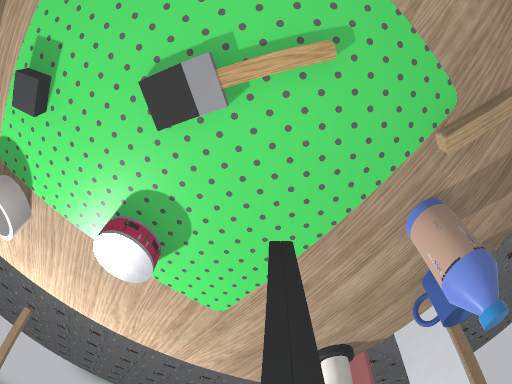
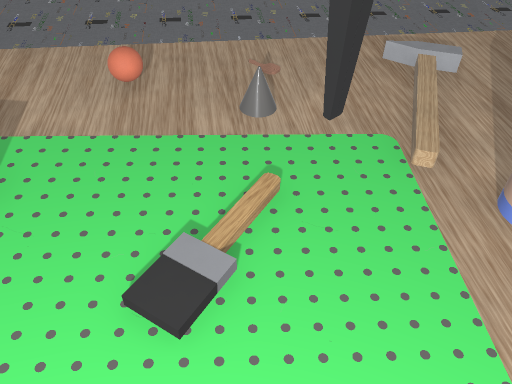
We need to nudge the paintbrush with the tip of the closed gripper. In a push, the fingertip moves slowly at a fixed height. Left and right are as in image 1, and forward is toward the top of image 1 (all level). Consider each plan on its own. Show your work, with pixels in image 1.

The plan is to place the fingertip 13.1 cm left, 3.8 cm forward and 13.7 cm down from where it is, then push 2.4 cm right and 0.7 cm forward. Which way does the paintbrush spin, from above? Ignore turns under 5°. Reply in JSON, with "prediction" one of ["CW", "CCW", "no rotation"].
Center of mass: (216, 80)
Path: (135, 112) to (157, 102)
The line of the push goes through the center of mass.
That leaves almost no lever to turn it.
Answer: {"prediction": "no rotation"}

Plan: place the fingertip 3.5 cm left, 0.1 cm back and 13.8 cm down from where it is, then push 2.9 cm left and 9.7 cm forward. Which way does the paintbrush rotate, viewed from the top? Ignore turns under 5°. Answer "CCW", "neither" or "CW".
Center of mass: (216, 80)
Path: (234, 147) to (198, 44)
Looking along the push, its line passes 0.5 cm left of the center of mass.
Pushing on the left turns it clockwise.
Answer: CW

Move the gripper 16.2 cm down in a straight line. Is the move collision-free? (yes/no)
Path of the gripper's tip: (280, 243) to (270, 138)
Height above the table: 14.4 cm to -1.8 cm
After 14.4 cm, a finger hits the table at (275, 145).
Answer: no
